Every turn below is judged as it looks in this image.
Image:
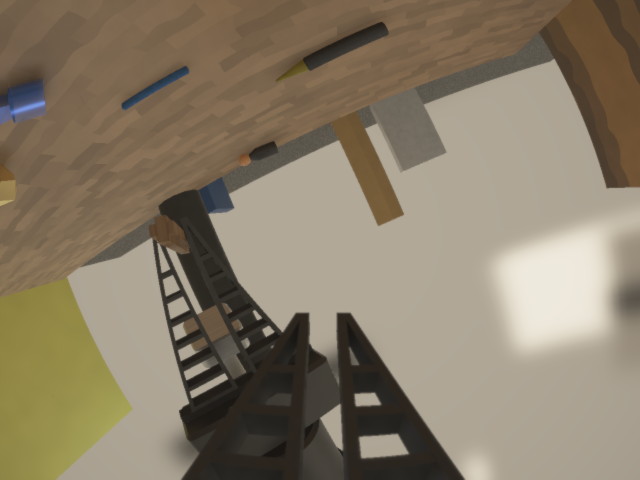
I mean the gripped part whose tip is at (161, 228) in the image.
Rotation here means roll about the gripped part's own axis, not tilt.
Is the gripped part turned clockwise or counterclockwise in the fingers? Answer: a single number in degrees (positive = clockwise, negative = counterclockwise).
15
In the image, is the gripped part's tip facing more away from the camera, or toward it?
Toward
